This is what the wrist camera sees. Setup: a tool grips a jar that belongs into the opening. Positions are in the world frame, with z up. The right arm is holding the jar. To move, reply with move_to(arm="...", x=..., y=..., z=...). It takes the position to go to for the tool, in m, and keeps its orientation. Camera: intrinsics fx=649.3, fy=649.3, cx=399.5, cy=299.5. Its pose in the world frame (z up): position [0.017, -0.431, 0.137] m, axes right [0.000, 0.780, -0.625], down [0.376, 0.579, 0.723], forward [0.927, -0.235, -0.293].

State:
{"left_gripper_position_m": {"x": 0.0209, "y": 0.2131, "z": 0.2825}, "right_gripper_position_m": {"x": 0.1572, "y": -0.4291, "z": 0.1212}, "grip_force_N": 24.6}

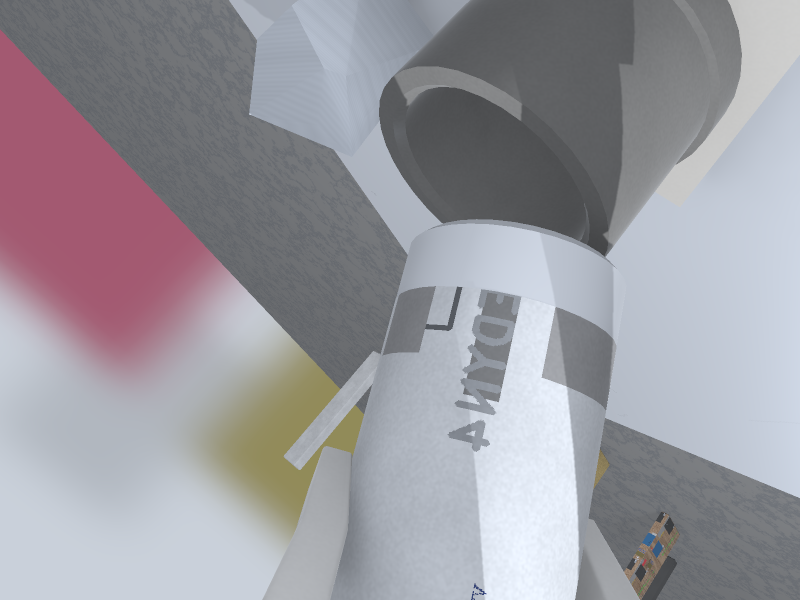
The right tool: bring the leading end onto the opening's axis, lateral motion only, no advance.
move_to(arm="right", x=0.1513, y=-0.4451, z=0.1212)
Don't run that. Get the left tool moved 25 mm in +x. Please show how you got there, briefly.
Now at {"x": 0.0209, "y": 0.2131, "z": 0.2825}
Move by {"x": 0.0250, "y": 0.0000, "z": 0.0000}
x: 0.0209 + 0.0250 = 0.0459
y: 0.2131 + 0.0000 = 0.2131
z: 0.2825 + 0.0000 = 0.2825
Answer: move_to(arm="left", x=0.0459, y=0.2131, z=0.2825)
